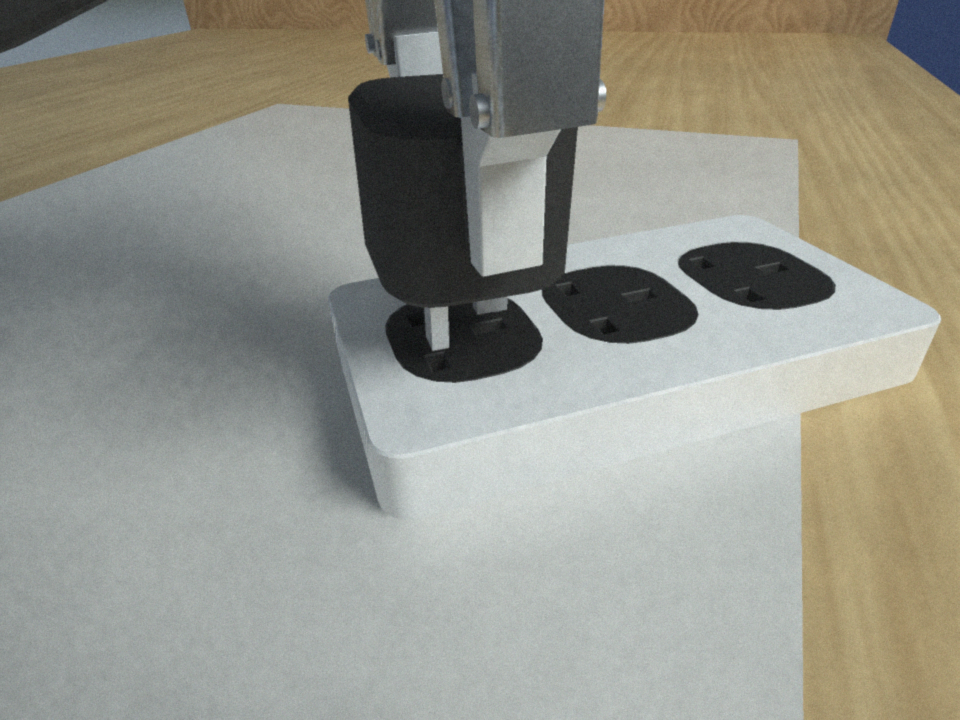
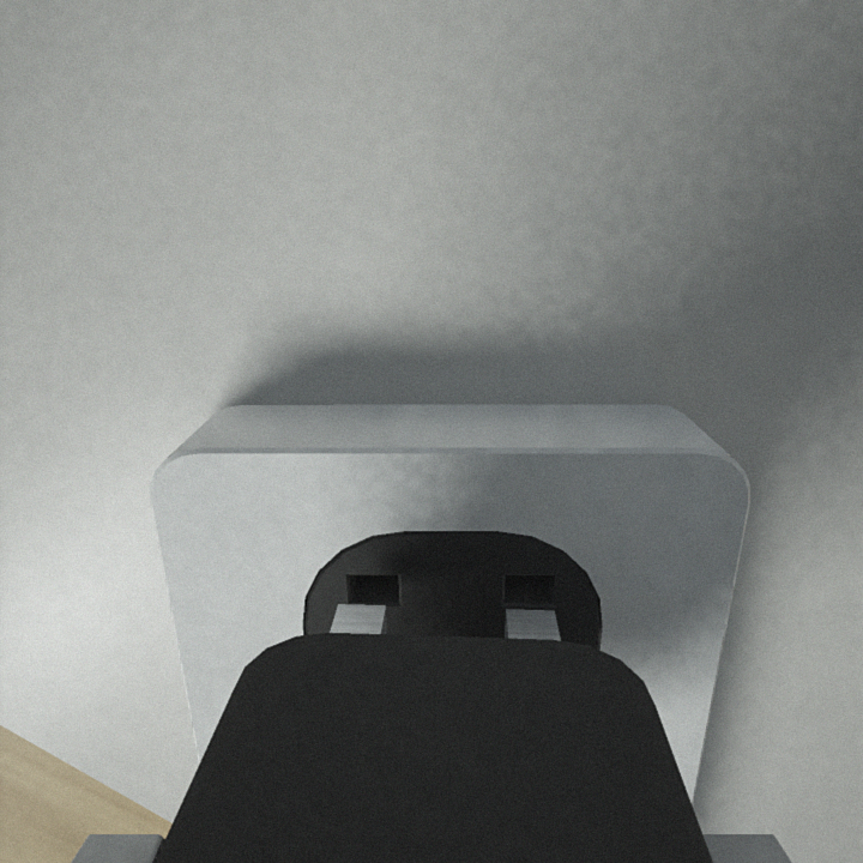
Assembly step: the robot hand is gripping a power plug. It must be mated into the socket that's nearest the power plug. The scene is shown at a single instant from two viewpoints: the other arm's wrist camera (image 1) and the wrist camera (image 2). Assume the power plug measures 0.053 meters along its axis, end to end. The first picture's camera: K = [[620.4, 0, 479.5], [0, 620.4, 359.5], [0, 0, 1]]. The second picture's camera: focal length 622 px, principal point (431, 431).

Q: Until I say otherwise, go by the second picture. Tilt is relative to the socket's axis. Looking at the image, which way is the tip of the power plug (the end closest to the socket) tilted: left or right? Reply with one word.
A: right
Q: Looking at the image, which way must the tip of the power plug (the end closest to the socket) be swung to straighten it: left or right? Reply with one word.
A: left
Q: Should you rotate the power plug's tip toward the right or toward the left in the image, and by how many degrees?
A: Toward the left, 2°
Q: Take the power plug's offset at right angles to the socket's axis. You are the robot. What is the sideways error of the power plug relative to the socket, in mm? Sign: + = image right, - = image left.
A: -1.0 mm
